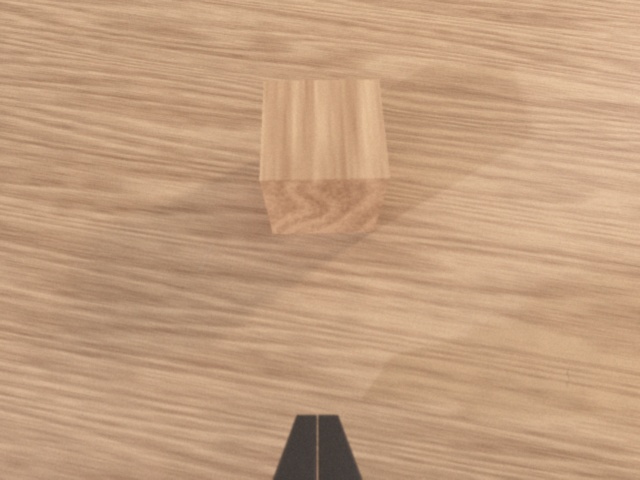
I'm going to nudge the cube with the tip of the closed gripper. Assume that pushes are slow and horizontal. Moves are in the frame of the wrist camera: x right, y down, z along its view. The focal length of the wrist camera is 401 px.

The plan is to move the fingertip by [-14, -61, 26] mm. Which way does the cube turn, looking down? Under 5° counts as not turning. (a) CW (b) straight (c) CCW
a

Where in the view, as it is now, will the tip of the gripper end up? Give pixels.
[273, 191]

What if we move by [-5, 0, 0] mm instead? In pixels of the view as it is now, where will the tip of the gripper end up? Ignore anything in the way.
[296, 426]

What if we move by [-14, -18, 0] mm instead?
[261, 353]
